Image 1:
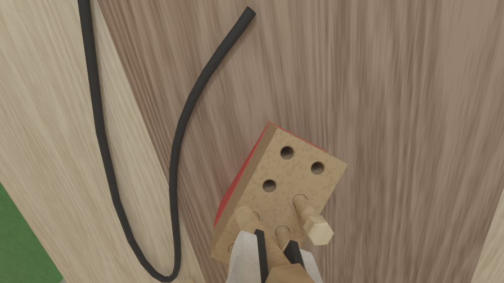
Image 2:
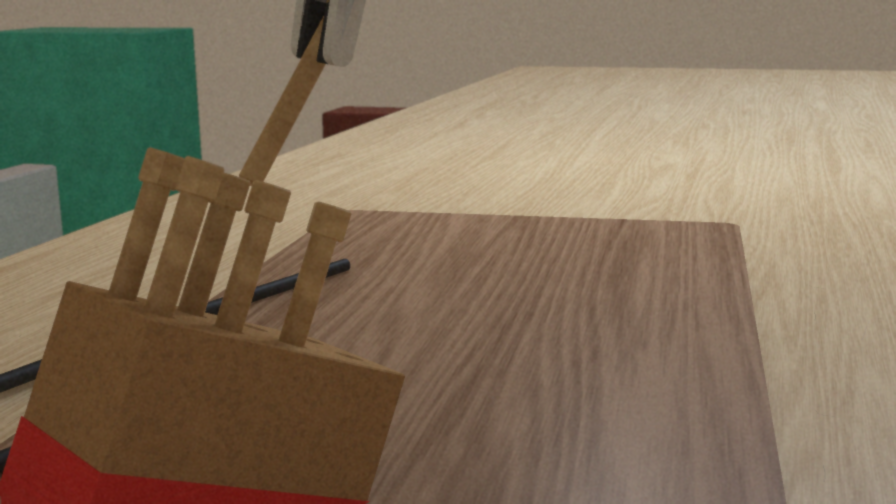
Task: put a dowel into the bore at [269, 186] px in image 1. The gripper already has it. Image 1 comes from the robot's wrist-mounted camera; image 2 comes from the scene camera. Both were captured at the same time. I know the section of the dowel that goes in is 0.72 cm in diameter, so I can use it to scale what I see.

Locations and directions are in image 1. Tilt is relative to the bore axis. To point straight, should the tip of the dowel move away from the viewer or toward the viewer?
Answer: toward
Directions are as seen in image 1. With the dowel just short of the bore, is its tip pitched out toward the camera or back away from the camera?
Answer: Back away from the camera
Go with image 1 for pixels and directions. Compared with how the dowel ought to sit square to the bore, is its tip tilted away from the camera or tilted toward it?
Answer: Away from the camera
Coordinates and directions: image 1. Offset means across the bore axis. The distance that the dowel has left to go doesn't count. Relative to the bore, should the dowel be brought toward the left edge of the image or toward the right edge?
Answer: It should be brought toward the right edge.
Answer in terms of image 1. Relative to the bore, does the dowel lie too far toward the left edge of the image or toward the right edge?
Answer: It lies too far toward the left edge.
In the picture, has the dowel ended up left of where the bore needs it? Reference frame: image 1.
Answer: Yes
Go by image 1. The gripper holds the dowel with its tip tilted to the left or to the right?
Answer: The tip is tilted to the left.
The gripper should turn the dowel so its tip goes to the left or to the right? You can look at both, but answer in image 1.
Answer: So the tip goes to the right.
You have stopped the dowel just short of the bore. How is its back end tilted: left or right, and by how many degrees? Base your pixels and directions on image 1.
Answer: Right, 9°
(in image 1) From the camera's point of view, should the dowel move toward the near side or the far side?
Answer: Toward the far side.
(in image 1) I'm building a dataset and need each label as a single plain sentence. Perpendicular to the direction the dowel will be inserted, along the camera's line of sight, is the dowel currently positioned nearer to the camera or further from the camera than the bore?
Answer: It is positioned nearer to the camera.
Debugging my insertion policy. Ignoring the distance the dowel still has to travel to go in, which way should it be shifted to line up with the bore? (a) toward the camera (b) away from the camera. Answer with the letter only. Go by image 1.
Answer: b
